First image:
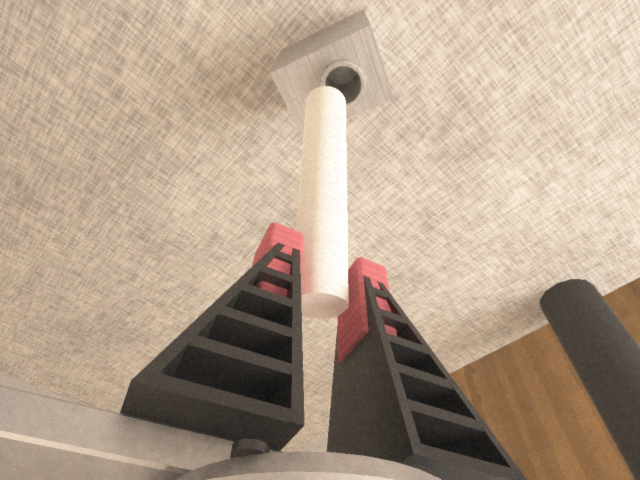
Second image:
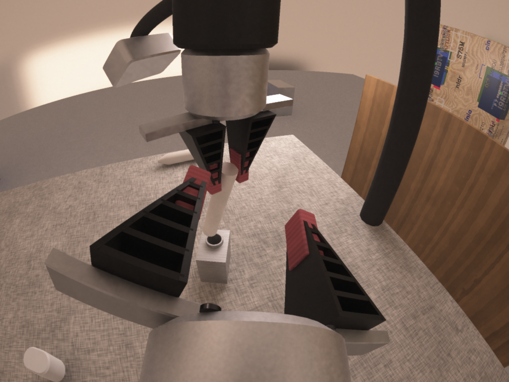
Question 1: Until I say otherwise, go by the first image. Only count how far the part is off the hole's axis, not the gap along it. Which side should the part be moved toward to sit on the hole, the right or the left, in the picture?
right
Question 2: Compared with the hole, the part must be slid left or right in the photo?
Right
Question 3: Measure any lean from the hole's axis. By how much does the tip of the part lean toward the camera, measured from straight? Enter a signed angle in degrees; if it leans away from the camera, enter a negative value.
17°
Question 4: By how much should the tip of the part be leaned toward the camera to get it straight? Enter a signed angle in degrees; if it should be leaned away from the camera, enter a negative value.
-17°
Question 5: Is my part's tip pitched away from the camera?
No.
